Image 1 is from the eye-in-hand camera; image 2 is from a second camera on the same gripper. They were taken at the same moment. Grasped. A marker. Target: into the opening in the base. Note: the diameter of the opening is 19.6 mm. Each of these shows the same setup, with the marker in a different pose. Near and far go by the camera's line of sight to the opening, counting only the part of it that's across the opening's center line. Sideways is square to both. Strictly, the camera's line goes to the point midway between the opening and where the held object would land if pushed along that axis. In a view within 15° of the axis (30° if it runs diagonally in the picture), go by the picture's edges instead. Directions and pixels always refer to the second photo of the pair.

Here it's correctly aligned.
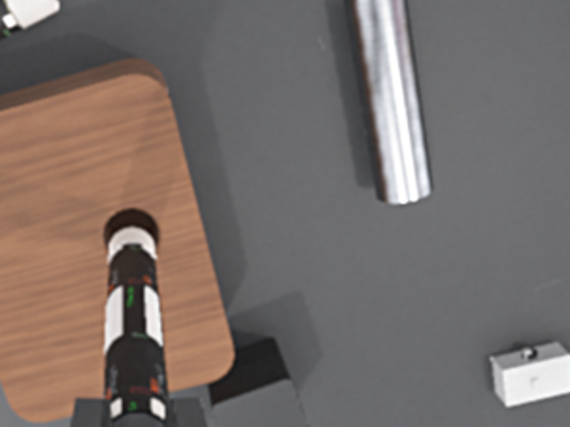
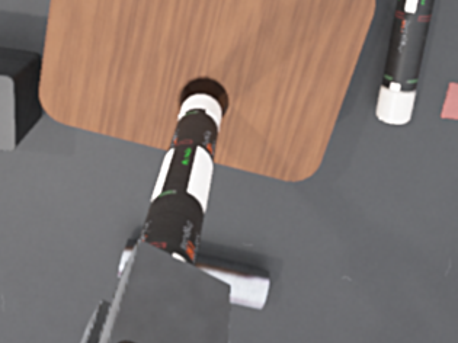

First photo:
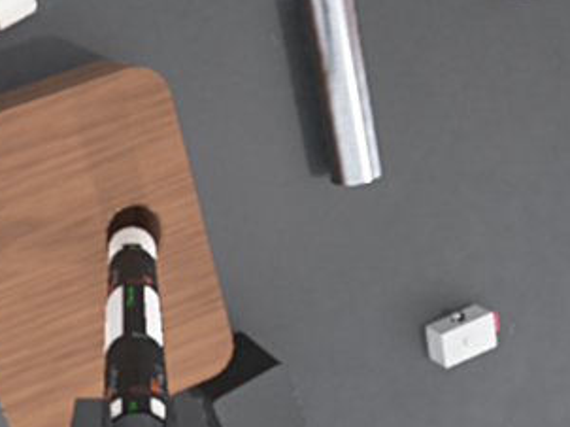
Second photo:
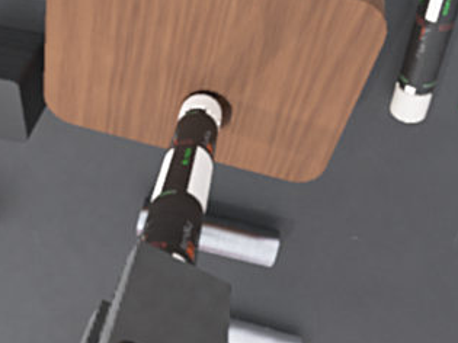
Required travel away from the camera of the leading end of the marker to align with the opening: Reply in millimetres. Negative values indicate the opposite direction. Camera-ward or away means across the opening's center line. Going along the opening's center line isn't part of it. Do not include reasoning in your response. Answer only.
3.8

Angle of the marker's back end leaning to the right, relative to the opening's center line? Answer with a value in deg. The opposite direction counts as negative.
1

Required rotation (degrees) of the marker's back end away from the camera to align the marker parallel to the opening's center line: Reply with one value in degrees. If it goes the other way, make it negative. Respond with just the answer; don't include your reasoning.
18
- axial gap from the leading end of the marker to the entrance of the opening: 6.1 mm

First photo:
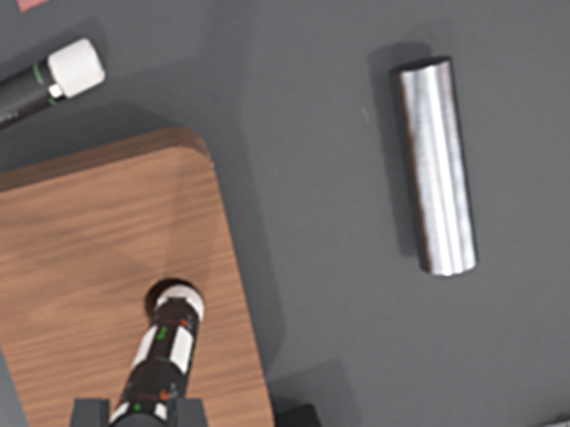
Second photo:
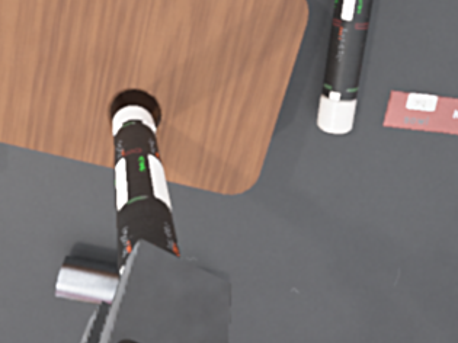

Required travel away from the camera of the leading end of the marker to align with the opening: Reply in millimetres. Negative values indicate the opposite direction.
-2.7

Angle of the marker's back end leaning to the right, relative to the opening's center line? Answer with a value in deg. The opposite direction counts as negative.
8

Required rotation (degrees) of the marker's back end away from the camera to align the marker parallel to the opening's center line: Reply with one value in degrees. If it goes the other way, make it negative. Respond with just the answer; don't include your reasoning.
5
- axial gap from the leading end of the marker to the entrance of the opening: 3.9 mm

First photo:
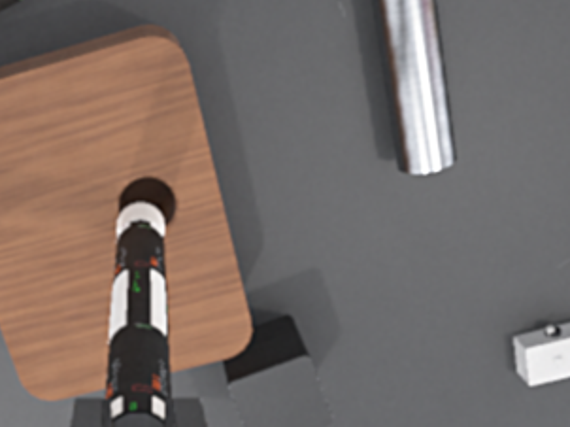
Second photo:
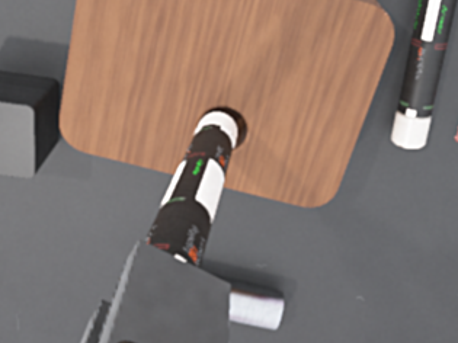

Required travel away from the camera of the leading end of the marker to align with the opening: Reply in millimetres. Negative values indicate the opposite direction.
3.4

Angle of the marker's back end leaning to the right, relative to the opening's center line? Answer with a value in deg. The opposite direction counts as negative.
-4

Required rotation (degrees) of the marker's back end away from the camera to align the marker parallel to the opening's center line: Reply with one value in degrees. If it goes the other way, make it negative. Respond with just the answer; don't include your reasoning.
3
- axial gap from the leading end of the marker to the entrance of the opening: 9.0 mm
